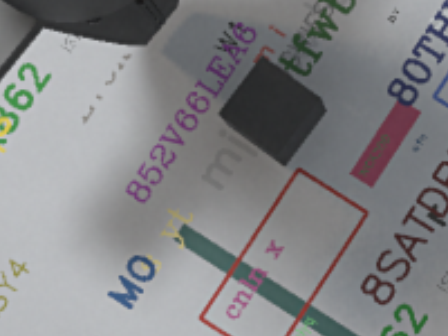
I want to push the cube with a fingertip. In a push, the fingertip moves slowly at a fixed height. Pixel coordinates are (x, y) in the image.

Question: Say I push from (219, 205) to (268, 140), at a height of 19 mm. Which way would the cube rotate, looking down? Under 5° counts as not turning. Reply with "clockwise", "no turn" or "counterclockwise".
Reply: counterclockwise
